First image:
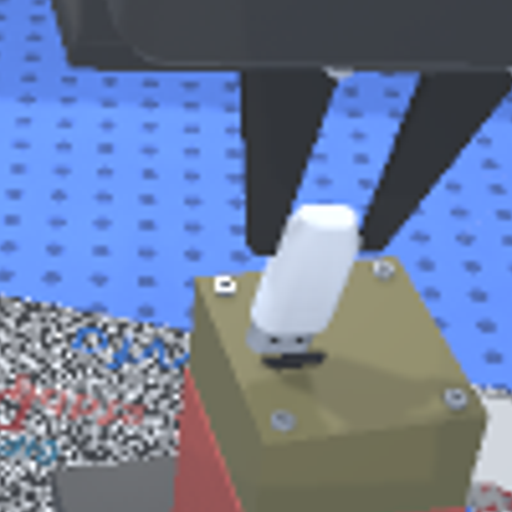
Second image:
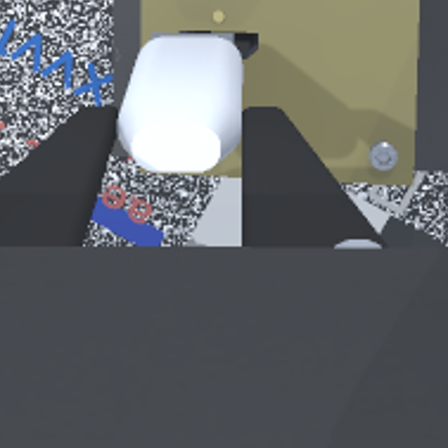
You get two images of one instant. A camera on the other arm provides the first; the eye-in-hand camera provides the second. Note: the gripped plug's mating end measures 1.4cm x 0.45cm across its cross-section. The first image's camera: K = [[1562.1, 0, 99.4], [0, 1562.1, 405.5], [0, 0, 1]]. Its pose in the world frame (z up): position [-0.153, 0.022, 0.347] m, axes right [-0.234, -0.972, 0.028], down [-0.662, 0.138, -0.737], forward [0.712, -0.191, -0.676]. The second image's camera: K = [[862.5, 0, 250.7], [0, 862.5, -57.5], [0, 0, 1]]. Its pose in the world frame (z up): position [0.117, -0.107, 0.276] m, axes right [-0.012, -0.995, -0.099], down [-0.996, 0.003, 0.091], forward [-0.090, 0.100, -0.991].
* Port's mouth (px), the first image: (295, 360)
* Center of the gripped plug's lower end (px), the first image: (278, 346)
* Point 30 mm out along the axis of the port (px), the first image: (311, 249)
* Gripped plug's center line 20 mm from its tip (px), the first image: (303, 281)
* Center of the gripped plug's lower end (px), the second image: (193, 44)
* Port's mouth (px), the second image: (218, 45)
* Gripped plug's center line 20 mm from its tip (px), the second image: (185, 91)
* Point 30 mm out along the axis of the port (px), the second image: (190, 88)
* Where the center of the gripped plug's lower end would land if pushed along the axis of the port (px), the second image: (196, 39)
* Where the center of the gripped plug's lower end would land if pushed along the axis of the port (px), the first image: (276, 360)
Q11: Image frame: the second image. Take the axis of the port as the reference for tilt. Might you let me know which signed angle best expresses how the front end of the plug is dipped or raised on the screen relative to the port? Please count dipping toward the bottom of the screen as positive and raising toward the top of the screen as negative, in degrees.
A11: -9°
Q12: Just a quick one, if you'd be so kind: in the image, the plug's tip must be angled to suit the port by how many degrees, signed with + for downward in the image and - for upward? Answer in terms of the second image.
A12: +9°
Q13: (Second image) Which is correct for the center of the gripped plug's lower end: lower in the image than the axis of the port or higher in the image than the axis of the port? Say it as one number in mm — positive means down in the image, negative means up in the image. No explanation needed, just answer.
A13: -0.9
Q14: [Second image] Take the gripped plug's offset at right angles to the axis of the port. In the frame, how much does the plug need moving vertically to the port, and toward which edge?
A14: 0.9 mm, toward the bottom edge
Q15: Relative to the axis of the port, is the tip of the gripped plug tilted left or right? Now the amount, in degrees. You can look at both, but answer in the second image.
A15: 6 deg left
